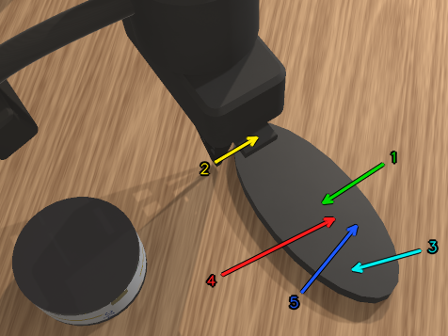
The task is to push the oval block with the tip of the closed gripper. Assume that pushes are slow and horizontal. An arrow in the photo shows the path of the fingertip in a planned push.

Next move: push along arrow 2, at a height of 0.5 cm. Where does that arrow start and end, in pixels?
From (215, 161) to (256, 137)

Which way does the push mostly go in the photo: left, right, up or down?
right

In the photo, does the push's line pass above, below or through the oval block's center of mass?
Above it

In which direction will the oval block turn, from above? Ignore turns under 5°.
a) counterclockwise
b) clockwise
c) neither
b
